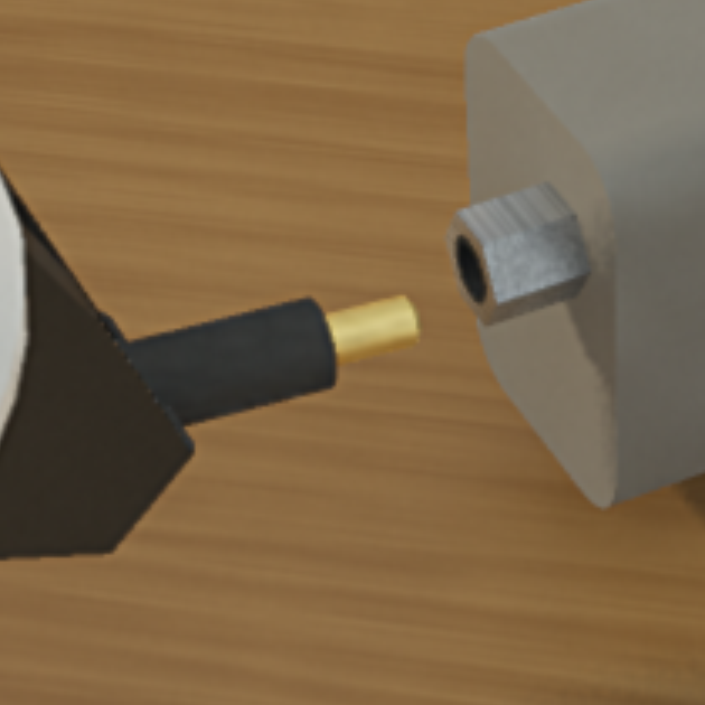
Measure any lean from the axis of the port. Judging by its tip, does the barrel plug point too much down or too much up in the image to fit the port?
down

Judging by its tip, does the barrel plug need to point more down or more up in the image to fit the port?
up

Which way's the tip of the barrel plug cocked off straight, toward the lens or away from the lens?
Away

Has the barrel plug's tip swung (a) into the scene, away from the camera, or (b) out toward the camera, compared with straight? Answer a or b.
a

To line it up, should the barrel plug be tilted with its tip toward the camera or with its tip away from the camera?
Tilt it 3.5° with its tip toward the camera.

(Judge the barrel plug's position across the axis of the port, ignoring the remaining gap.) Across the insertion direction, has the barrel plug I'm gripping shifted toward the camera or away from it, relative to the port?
It has shifted away from the camera.

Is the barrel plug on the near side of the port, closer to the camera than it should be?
No

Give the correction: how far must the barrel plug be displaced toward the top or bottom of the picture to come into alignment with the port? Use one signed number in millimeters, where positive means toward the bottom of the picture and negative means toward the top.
-3.0 mm
